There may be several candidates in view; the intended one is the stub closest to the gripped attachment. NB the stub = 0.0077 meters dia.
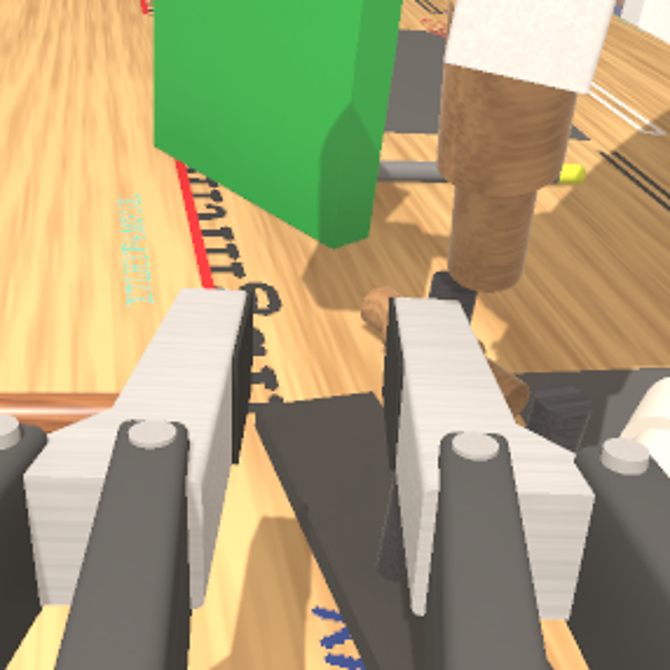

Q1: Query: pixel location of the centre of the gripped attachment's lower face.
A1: (484, 268)
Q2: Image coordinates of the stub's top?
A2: (455, 281)
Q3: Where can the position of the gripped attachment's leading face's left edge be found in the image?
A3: (447, 262)
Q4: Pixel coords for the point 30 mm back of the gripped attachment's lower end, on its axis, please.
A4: (508, 96)
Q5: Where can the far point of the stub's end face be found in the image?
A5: (458, 271)
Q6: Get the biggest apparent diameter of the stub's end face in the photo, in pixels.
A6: 48 px
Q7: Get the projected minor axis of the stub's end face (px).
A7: 22 px
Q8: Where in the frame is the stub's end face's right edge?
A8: (479, 286)
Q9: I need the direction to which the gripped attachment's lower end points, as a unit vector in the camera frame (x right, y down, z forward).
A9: [0.00, 0.66, 0.75]
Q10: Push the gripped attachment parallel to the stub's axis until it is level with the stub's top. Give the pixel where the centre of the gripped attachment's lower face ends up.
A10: (480, 287)
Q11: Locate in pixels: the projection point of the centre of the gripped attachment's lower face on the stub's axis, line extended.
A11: (459, 261)
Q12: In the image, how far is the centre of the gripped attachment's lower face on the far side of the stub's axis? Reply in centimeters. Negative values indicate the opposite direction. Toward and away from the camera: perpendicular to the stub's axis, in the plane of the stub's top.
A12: -0.05
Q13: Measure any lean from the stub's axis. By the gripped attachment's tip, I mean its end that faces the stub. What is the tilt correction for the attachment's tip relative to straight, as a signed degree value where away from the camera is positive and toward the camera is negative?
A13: -15°
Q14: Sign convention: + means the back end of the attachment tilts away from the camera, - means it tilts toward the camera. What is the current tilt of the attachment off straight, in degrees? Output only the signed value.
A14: -15
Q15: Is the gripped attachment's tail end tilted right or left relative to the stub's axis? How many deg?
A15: left, 4 deg
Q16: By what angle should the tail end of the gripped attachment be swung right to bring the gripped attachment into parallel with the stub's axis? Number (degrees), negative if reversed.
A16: 4
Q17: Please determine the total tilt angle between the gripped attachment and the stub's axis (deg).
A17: 16 deg
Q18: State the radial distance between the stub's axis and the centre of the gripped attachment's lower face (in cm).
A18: 0.41 cm
